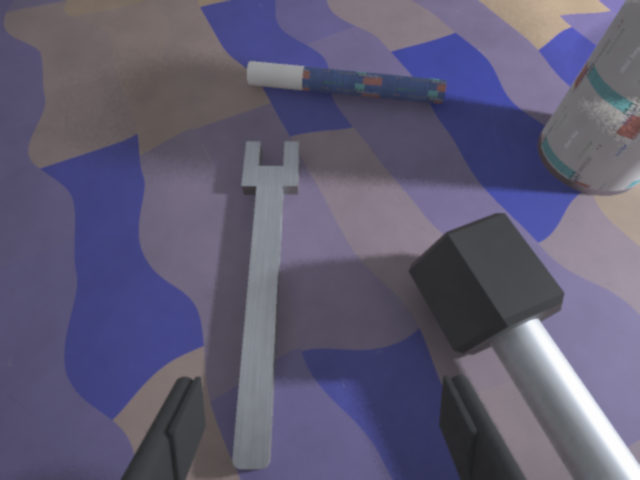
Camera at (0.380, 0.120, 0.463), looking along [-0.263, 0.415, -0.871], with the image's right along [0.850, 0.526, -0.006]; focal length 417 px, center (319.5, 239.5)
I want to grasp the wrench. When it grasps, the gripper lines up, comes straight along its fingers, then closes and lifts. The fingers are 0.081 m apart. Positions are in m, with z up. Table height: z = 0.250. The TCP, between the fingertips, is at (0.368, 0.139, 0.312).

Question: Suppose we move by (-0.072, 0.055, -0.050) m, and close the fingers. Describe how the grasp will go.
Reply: It's held firmly, and lifts cleanly.

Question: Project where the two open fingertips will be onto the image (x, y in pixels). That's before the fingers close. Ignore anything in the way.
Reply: (188, 251) and (336, 251)
